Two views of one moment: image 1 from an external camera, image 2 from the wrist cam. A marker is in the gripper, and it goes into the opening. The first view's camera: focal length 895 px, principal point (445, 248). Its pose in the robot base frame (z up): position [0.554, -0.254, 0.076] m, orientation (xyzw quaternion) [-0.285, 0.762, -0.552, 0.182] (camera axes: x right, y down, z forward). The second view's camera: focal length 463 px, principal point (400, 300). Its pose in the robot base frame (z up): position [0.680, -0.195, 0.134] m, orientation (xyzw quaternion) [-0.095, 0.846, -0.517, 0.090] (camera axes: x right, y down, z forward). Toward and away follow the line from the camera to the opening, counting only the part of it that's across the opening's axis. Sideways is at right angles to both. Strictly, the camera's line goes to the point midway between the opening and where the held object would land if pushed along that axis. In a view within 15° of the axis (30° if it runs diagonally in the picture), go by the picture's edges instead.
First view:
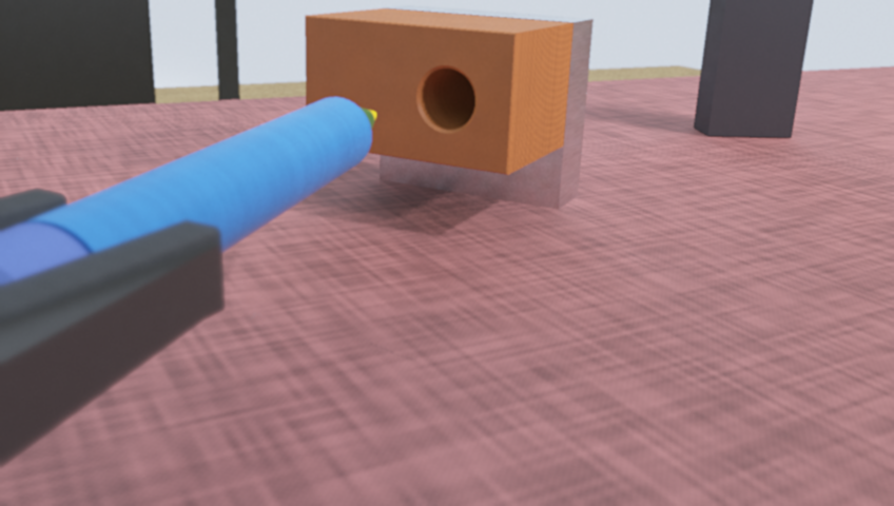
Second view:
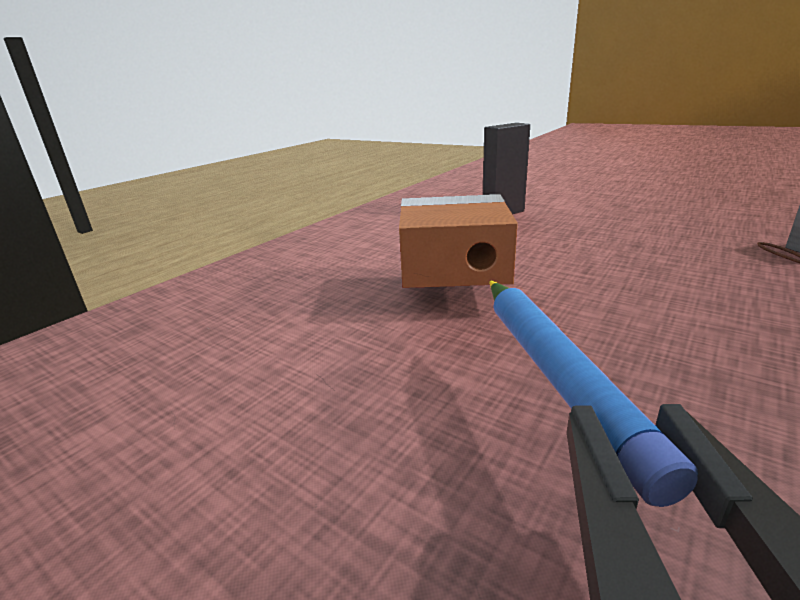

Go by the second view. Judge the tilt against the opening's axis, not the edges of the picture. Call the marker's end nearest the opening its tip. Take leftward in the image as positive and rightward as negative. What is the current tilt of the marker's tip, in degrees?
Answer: 12°

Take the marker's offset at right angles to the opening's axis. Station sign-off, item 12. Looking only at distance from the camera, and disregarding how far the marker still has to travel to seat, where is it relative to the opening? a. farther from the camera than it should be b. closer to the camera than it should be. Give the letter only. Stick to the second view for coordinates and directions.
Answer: b

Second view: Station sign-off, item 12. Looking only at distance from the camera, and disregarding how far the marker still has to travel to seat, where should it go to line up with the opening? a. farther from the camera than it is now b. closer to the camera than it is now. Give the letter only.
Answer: a
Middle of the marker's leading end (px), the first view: (373, 114)
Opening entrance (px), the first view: (446, 99)
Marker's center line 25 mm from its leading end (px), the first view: (333, 135)
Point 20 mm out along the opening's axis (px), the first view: (409, 110)
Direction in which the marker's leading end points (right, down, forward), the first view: [0.25, -0.31, 0.92]
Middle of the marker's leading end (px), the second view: (490, 282)
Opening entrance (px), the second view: (481, 256)
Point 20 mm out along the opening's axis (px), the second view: (486, 271)
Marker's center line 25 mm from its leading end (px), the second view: (511, 305)
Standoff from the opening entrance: 36.6 mm
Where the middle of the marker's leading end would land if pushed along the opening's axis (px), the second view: (481, 254)
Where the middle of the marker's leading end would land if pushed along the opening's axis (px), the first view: (446, 94)

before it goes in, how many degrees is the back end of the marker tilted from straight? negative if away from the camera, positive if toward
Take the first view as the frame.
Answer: +12°

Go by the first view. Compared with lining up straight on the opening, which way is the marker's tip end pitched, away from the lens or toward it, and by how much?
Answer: Away from the lens, 12°
